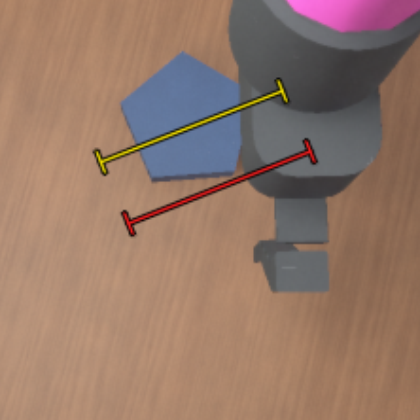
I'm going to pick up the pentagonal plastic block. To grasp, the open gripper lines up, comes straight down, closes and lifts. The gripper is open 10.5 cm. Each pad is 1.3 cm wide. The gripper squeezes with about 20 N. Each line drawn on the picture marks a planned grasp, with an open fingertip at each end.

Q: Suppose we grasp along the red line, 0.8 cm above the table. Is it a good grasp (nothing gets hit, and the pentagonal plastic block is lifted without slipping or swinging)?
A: No
